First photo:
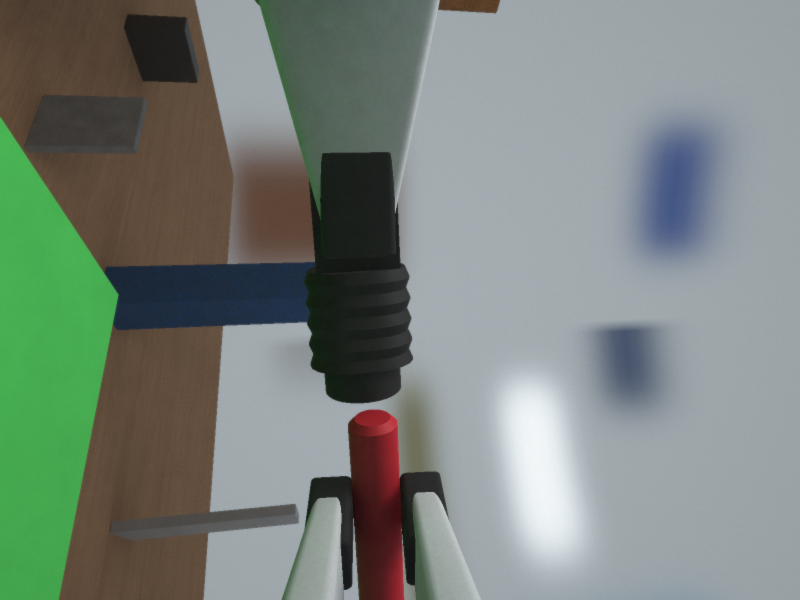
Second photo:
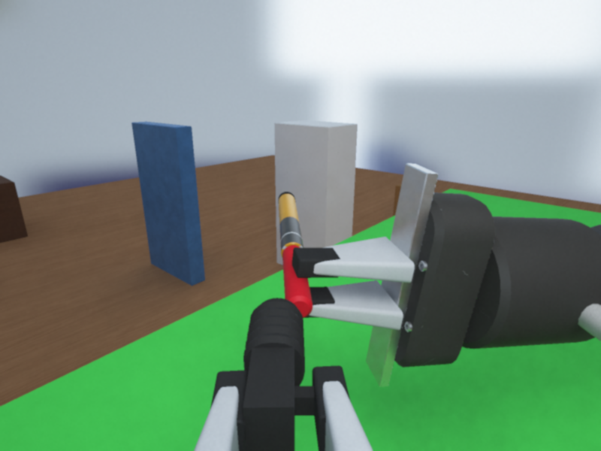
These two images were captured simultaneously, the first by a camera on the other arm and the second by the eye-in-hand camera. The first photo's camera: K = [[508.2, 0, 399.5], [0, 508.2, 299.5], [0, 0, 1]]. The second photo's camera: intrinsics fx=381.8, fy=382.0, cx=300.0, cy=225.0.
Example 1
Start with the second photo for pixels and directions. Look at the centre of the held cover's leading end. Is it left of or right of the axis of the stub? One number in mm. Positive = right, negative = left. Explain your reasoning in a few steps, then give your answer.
Leading end at (277, 316), stub at (299, 309)
Gap along the axis ≈ 3.3 mm
Pushed straight on, it lands at (277, 312)
Its miss has a component of 21.9 px left
Scale that way ≈ 2.31 px/mm
Offset = 21.9 / 2.31 = 9.5 mm
So: -9.5
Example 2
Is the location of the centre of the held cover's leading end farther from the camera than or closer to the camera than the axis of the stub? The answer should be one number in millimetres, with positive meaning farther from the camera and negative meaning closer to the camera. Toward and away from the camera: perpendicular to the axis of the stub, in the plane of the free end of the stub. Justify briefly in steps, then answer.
The second photo: leading end at (277, 316), stub at (299, 309)
The first photo: leading end at (363, 389), stub at (372, 417)
Let g be the gap along the axis, d the offset away from the second photo's camera, and s the offset to the right in the second photo
s ≈ -9.5 mm
In the second photo it looks 1.9 mm out along the axis: 0.56 g + 0.83 d + 0.04 s = 1.9
In the first photo it looks 7.2 mm out along the axis: 0.89 g - 0.06 d - 0.45 s = 7.2
Solving: g = 3.3 mm, d = 0.5 mm
So: 0.5
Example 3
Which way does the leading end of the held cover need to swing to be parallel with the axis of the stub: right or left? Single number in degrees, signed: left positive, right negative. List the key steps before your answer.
Leading end at (277, 316)
50 mm back along its center line: (270, 414)
If it were straight, that would be at (279, 414)
The difference has a component of 9.0 px left
At about 3.3 px/mm, that's 9.0 / 3.3 = 2.7 mm
Its back end leans asin(2.7 / 50) = 3° that way, so its leading end points right
So: 3
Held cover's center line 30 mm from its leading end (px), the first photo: (356, 273)
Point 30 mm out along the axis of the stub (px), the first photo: (366, 296)
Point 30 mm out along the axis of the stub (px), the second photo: (304, 357)
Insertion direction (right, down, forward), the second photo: [-0.07, -0.37, 0.93]
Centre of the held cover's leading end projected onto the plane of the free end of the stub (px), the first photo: (364, 401)
